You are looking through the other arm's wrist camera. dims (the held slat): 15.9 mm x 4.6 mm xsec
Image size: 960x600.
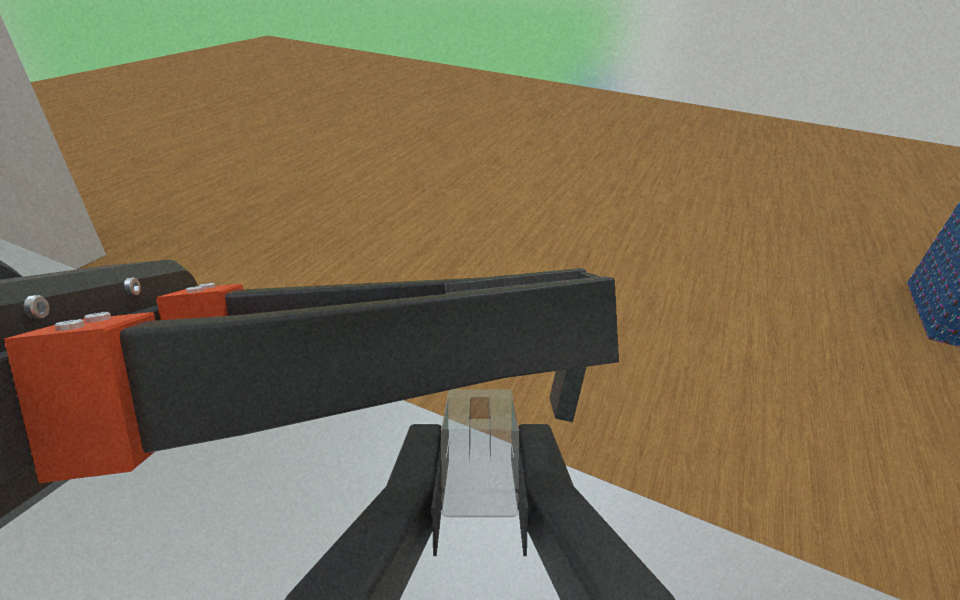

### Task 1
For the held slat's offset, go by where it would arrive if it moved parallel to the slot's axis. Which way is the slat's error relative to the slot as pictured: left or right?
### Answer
Right
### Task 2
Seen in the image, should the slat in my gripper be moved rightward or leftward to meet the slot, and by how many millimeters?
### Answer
Leftward, 21.5 mm
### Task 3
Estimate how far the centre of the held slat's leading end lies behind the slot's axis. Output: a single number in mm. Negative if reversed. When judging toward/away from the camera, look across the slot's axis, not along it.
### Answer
-2.7
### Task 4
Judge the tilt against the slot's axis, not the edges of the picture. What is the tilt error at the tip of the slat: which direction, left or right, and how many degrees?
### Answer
Left, 12°
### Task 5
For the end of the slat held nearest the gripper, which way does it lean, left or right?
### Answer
right
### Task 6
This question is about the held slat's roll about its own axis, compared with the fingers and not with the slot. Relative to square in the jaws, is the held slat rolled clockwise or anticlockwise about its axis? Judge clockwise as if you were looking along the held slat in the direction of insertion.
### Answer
clockwise
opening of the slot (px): (479, 407)
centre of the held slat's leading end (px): (560, 409)
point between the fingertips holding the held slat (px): (598, 311)
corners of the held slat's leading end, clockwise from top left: (549, 398), (565, 401), (573, 422), (554, 418)
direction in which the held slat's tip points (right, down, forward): [-0.20, 0.97, 0.14]
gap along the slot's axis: 0.9 mm
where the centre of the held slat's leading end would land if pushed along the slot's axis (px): (560, 413)
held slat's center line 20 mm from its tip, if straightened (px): (562, 335)
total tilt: 12°
